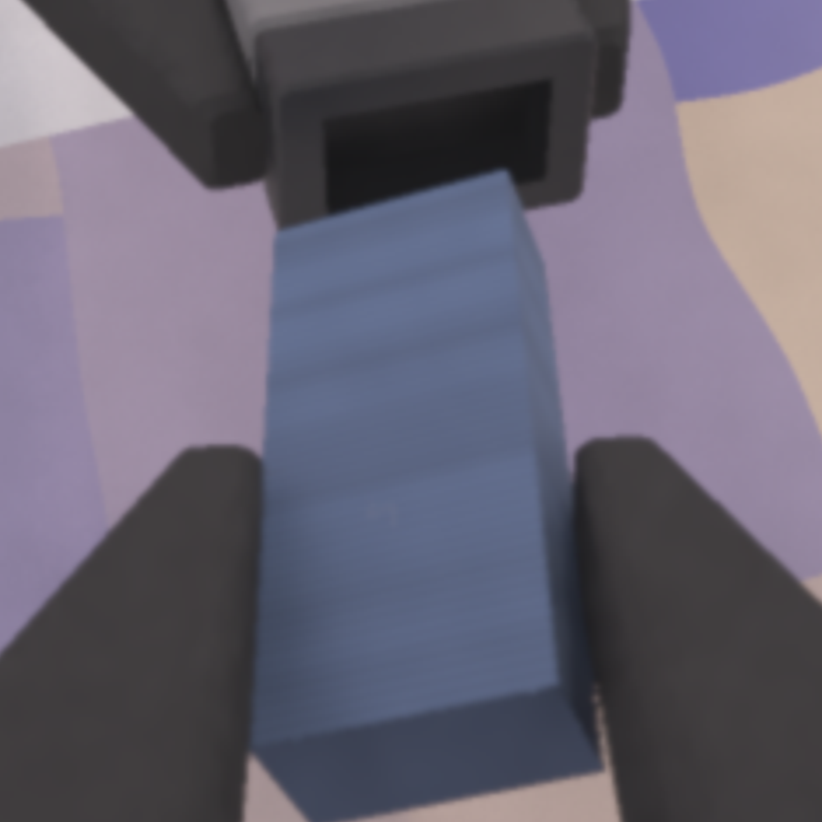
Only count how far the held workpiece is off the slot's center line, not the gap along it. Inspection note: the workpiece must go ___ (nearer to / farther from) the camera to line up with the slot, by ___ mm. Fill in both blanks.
Farther from, 2.9 mm

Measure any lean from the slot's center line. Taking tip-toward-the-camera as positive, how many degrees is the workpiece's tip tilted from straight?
-4 degrees

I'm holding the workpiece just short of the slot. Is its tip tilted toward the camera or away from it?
Away from the camera.

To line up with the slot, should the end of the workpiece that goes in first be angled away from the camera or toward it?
toward

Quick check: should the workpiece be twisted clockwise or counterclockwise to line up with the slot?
clockwise

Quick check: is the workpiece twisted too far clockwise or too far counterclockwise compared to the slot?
counterclockwise

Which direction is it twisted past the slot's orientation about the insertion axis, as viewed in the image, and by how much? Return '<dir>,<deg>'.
counterclockwise,19

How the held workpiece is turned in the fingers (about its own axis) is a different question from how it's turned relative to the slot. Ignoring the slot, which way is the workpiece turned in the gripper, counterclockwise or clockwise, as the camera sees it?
It's turned counterclockwise in the gripper.

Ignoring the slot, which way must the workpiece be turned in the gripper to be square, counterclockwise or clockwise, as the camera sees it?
It must be turned clockwise in the gripper.

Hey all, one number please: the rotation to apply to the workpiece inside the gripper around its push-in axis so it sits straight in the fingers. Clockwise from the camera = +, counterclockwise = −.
19°

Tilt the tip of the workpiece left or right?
Left

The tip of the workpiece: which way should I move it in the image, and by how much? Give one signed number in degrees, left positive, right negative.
14°

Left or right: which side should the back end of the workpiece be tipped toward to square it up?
Right

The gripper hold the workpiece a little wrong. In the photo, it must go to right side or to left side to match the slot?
Right side

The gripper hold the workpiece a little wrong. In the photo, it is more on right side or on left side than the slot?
Left side
